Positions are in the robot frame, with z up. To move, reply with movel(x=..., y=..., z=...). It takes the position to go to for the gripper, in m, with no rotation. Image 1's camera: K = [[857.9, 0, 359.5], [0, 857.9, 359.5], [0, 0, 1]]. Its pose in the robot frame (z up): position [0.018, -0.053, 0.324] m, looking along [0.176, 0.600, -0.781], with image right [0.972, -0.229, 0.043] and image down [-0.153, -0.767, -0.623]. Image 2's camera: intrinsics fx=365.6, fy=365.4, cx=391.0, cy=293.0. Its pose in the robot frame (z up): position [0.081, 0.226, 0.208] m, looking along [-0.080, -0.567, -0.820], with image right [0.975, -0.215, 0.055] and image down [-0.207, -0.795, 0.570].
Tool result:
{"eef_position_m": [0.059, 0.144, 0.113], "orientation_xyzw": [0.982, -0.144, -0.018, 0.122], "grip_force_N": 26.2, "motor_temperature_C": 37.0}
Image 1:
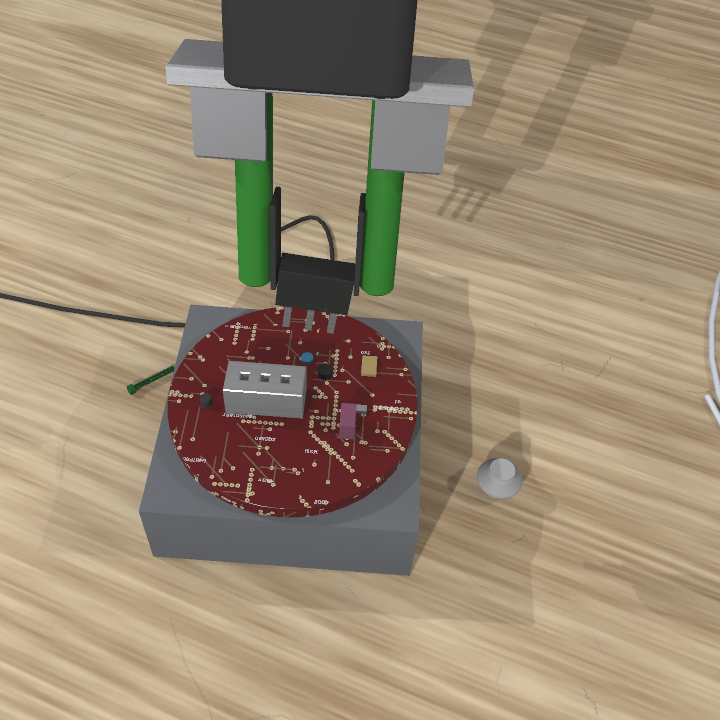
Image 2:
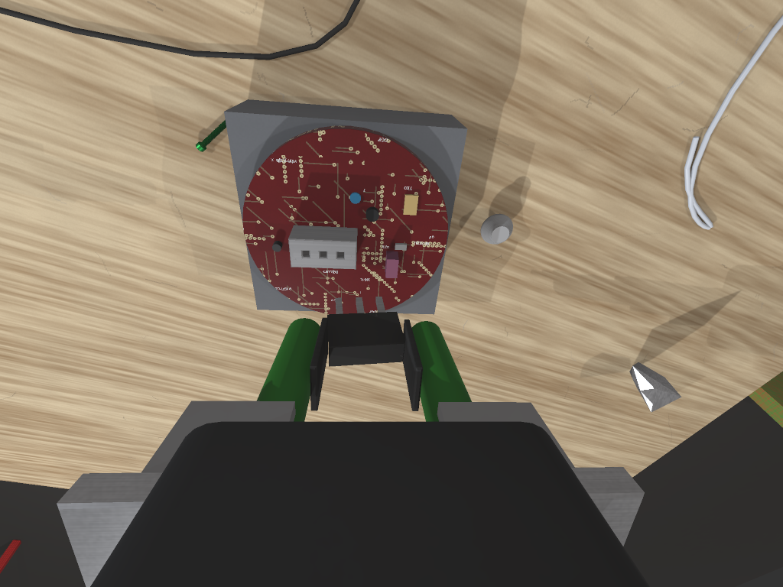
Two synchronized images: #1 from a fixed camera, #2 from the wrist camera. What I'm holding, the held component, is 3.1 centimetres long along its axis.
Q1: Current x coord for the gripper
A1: 0.059 m

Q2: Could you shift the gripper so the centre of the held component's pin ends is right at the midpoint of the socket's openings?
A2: movel(x=0.043, y=0.150, z=0.080)
